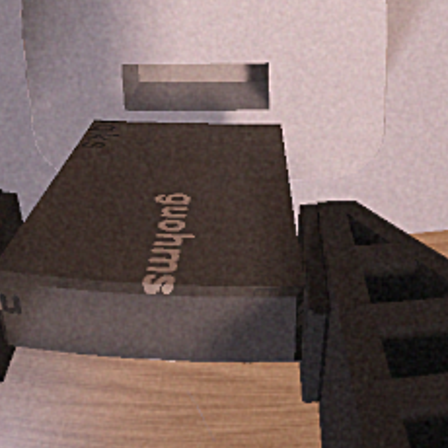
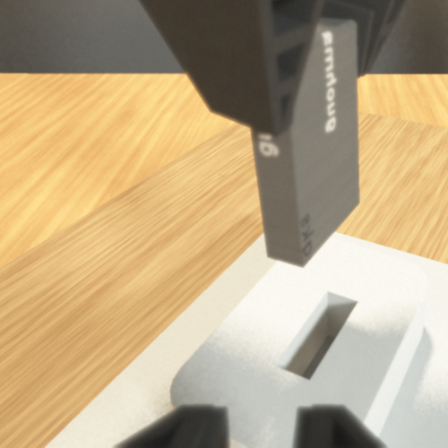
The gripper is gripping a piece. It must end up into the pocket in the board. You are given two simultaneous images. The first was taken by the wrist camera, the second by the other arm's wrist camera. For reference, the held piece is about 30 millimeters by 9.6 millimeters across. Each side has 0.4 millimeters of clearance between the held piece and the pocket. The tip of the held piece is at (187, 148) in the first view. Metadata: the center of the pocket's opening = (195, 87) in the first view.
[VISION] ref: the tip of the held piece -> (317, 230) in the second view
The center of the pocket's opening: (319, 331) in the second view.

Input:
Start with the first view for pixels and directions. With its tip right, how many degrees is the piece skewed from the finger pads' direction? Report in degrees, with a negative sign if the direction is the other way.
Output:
0
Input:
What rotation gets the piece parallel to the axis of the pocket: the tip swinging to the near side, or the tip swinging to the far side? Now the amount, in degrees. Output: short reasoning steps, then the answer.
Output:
If it were straight, the piece would be seen about 25° from end-on
It's seen about 22° from end-on
Its tail end leans 25 - 22 = 3° to the near side, so its tip points to the far side
Final answer: Near side, 3°
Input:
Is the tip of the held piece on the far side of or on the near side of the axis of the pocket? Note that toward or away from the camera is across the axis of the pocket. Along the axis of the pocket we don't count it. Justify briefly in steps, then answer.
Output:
The first view: tip at (187, 148), pocket at (195, 87)
The second view: tip at (317, 230), pocket at (319, 331)
Let g be the gap along the axis, d the offset away from the first view's camera, and s the offset to the right in the first view
s ≈ 1.2 mm
In the first view it looks 10.1 mm out along the axis: 0.34 g + 0.94 d - 0.01 s = 10.1
In the second view it looks 24.0 mm out along the axis: 0.68 g - 0.5 d + 0.53 s = 24.0
Solving: g = 33.4 mm, d = -1.3 mm
Final answer: Near side
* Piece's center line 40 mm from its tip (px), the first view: (155, 281)
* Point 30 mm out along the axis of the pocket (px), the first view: (180, 145)
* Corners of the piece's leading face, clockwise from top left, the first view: (100, 123), (276, 126), (275, 171), (102, 168)
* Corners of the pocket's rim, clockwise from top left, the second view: (327, 290), (358, 301), (309, 380), (274, 365)
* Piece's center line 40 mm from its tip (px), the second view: (306, 74)
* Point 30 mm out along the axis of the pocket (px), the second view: (317, 245)
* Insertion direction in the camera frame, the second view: [-0.01, 0.86, 0.50]
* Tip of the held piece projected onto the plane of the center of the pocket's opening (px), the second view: (319, 326)
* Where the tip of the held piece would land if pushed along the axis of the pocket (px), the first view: (202, 83)
